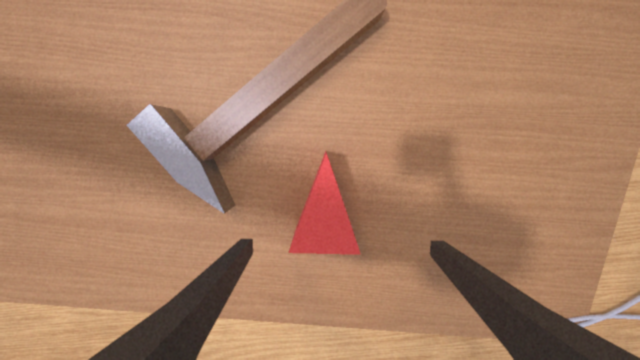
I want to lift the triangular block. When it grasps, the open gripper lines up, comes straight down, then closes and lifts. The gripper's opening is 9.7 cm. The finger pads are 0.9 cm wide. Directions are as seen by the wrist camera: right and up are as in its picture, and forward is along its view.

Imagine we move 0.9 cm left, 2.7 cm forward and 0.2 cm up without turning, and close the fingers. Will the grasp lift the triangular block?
Yes.
